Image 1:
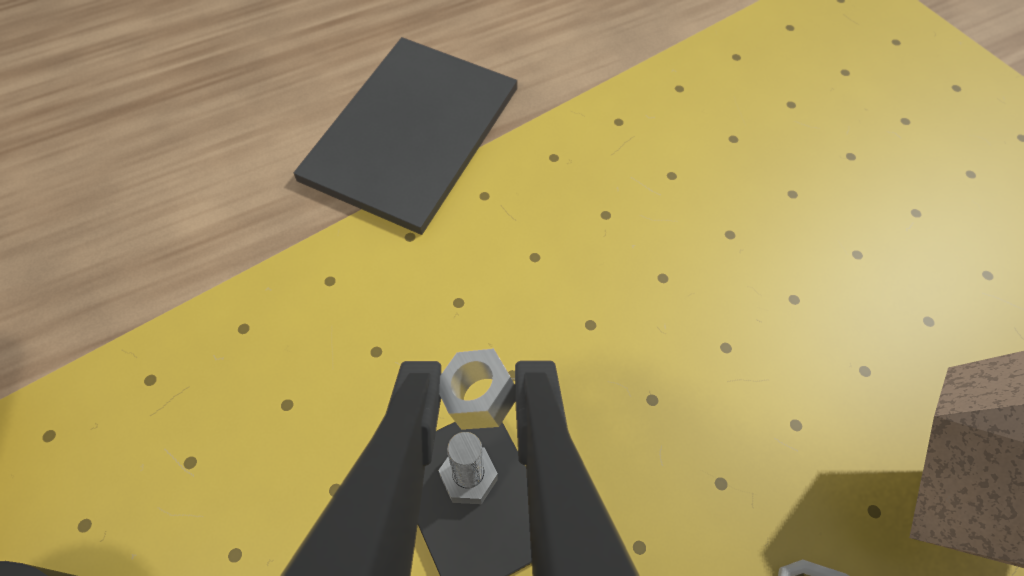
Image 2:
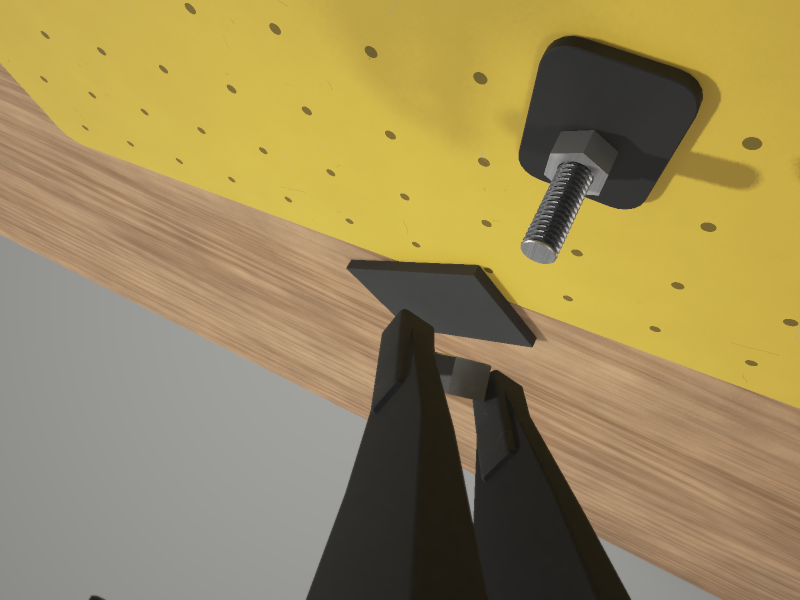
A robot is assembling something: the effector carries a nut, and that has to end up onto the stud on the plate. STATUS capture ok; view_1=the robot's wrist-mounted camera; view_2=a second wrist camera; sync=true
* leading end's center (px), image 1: [483, 397]
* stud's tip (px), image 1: [464, 448]
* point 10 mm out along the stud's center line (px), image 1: [463, 437]
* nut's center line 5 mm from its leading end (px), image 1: [476, 387]
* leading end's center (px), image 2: [457, 358]
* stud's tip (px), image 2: [537, 253]
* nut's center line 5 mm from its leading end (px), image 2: [453, 379]
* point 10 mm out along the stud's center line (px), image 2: [522, 285]
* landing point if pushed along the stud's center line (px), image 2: [514, 242]
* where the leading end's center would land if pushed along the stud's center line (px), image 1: [485, 439]
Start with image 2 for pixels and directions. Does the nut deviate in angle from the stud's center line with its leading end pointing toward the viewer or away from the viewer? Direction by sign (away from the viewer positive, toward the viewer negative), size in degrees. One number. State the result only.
-16
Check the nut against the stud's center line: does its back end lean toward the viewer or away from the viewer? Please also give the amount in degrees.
away, 16 degrees
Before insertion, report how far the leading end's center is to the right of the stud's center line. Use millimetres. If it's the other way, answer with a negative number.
-6
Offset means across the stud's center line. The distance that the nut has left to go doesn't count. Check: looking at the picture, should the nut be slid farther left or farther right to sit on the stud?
Farther right
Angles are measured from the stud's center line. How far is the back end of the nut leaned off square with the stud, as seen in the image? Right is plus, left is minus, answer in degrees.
13°
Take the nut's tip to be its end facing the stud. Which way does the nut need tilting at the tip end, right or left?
Right
